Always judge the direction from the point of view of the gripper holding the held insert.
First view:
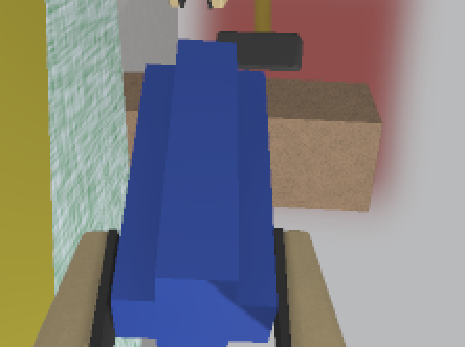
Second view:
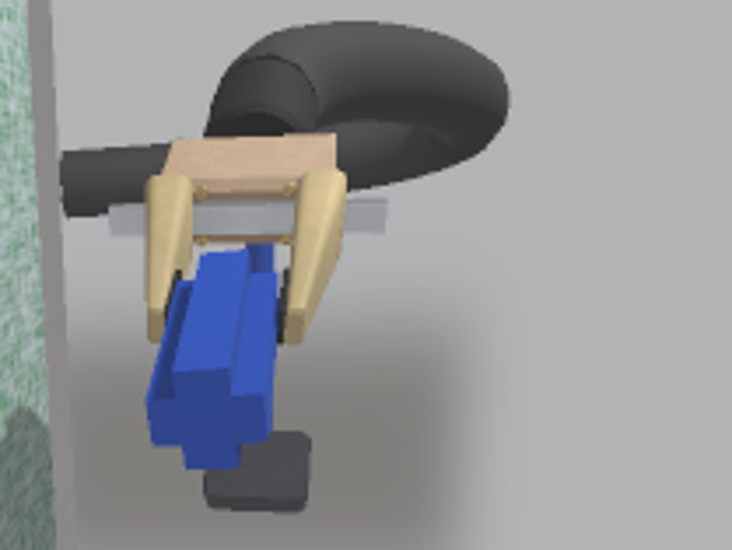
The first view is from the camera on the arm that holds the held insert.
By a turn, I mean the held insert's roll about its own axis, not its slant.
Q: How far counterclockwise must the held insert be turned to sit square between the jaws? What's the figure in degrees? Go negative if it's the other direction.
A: 5
